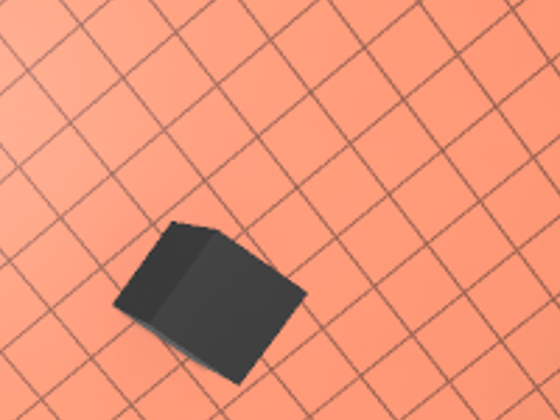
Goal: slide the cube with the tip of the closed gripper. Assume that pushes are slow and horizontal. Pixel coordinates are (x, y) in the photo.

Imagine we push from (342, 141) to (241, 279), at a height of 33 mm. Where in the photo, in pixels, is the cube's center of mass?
(203, 299)

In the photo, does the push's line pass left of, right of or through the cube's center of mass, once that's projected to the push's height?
Through it

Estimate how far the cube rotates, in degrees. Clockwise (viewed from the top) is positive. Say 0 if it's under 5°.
0
